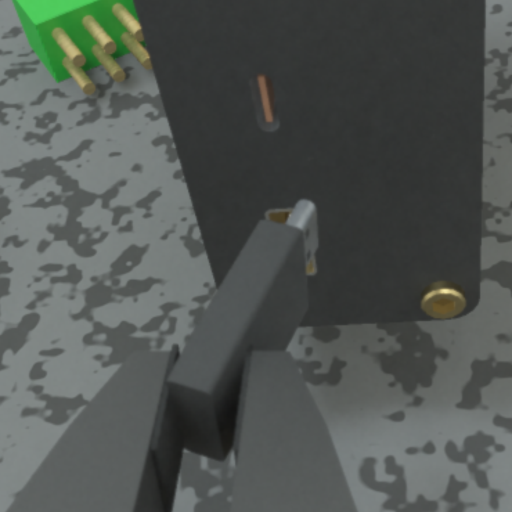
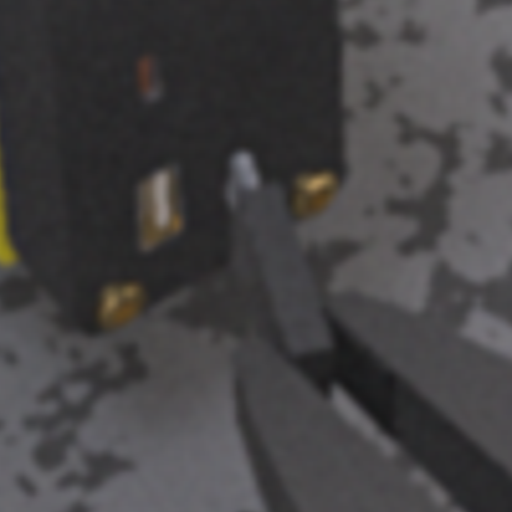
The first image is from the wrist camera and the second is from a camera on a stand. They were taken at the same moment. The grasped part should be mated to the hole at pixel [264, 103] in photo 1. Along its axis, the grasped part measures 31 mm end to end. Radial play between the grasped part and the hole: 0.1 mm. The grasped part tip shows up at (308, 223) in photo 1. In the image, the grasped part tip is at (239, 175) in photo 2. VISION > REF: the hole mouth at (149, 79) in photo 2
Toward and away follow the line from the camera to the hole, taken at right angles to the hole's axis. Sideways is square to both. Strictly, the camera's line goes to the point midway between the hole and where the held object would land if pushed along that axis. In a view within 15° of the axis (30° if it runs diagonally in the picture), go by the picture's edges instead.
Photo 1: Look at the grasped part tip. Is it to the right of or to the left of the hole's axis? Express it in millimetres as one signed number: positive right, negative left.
6.5

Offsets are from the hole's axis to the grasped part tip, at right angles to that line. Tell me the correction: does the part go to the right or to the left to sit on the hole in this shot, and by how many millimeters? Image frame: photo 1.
To the left, 6.5 millimeters

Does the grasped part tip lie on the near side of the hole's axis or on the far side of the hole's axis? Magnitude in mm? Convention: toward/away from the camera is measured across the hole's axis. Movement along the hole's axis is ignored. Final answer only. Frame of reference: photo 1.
9.0 mm to the far side

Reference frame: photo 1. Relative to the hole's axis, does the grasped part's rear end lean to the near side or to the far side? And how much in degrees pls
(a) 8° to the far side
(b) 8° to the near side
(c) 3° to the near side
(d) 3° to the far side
d

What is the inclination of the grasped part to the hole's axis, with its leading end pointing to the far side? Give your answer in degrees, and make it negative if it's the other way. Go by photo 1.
-3

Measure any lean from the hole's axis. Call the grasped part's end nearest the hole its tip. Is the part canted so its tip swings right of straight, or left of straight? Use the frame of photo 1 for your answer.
Right

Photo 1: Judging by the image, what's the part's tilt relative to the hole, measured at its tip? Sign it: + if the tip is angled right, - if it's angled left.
19°

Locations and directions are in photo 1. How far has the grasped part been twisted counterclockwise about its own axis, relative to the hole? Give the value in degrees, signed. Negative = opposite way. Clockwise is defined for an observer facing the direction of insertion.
-5
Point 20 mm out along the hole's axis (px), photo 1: (252, 218)
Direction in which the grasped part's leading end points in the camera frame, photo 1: [0.36, -0.74, 0.57]
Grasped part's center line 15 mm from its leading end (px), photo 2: (272, 275)
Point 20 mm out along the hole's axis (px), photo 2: (249, 192)
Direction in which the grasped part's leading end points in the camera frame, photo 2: [-0.31, -0.68, 0.66]
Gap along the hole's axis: 10.8 mm
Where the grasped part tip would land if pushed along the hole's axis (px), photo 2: (186, 116)
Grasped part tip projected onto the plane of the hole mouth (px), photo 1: (311, 165)

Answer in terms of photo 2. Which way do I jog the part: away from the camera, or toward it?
toward

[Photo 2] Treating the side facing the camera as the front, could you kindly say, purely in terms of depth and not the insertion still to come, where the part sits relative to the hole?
Behind it

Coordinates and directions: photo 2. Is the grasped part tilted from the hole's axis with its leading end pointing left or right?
Right
